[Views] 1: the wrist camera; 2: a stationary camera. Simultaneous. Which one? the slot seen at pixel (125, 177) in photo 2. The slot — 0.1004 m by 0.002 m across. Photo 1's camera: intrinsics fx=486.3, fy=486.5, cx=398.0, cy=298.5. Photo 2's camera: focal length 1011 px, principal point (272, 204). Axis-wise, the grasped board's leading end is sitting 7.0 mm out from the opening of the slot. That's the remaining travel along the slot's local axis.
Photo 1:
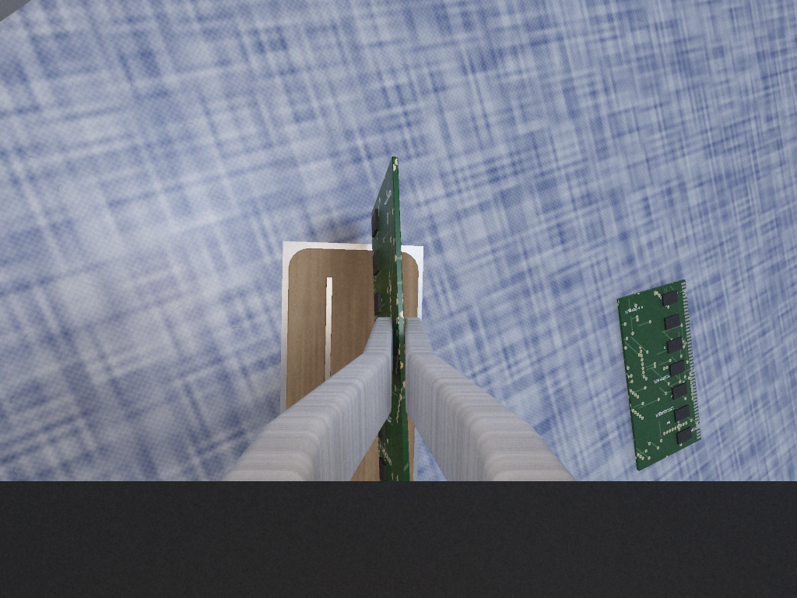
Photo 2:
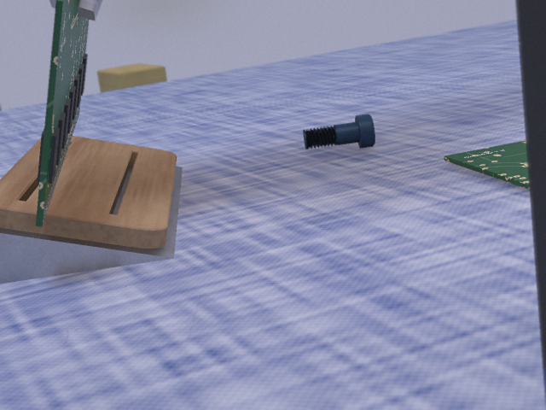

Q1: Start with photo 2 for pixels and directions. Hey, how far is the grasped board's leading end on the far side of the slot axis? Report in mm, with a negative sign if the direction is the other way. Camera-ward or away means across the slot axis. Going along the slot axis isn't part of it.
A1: -24.1

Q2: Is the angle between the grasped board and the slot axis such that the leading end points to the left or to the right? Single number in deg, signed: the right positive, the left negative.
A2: +1

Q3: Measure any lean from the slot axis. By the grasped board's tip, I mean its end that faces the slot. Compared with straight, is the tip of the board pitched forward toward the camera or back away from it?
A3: The tip is pitched back away from the camera.

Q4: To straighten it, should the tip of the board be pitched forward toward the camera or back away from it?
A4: The tip should be pitched forward toward the camera.

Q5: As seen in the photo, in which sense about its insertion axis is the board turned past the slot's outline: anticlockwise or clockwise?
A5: anticlockwise

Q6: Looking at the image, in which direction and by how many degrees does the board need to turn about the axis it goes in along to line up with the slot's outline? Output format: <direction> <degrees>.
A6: clockwise 2
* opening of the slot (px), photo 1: (326, 408)
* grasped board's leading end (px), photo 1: (377, 344)
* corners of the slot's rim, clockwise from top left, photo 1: (326, 283), (332, 283), (327, 531), (321, 532)
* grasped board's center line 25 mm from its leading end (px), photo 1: (386, 343)
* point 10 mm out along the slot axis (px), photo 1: (326, 415)
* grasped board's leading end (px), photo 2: (60, 162)
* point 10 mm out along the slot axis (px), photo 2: (130, 147)
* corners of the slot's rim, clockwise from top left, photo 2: (132, 151), (137, 152), (116, 212), (109, 211)
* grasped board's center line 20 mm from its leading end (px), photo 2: (67, 96)
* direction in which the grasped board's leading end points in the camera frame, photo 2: [-0.16, 0.93, 0.34]
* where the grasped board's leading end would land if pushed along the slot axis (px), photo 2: (57, 185)
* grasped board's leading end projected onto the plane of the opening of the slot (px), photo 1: (375, 342)

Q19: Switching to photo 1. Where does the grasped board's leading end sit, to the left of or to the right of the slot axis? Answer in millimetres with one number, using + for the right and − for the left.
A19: +18.7

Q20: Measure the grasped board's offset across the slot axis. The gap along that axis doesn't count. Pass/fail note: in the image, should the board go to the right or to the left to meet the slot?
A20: To the left
